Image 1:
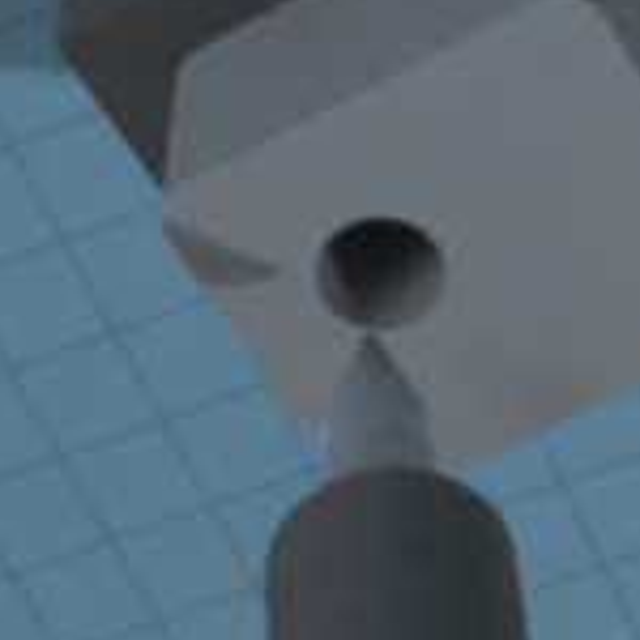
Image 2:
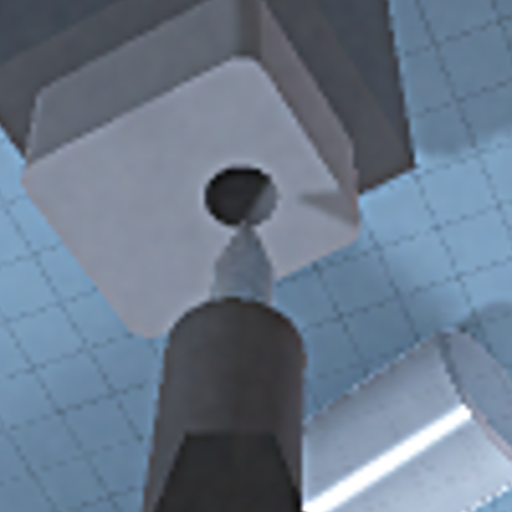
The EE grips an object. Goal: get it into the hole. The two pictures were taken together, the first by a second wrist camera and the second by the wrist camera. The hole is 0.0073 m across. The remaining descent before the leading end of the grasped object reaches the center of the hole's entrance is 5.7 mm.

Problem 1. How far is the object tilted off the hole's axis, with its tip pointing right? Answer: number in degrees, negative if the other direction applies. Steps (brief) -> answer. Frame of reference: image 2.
Tip at x=248, y=223
30 mm back along its center line: x=229, y=421
If it were straight, that would be at x=251, y=419
The difference has a component of 21.7 px left
At about 12.19 px/mm, that's 21.7 / 12.19 = 1.8 mm
Its tail end leans asin(1.8 / 30) = 3° that way, so its tip points right
=> 3

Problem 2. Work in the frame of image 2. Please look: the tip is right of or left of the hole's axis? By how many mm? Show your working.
Tip at x=248, y=223, hole at x=241, y=197
Gap along the axis ≈ 5.7 mm
Pushed straight in, it lands at x=247, y=192
Its miss has a component of 6.3 px right
Scale that way ≈ 10.13 px/mm
Offset = 6.3 / 10.13 = 0.6 mm
=> right, 0.6 mm
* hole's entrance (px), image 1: x=380, y=274
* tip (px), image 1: x=368, y=339
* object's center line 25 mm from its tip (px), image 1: x=395, y=620
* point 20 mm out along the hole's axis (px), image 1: x=378, y=483
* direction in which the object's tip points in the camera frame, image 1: [-0.06, -0.54, 0.84]
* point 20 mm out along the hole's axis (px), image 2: x=242, y=314
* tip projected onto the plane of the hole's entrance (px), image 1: x=369, y=283

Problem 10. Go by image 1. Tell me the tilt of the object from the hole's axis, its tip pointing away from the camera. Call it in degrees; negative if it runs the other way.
1

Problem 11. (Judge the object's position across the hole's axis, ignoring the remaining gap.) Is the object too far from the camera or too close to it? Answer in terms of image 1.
Too far from the camera, by 0.6 mm.
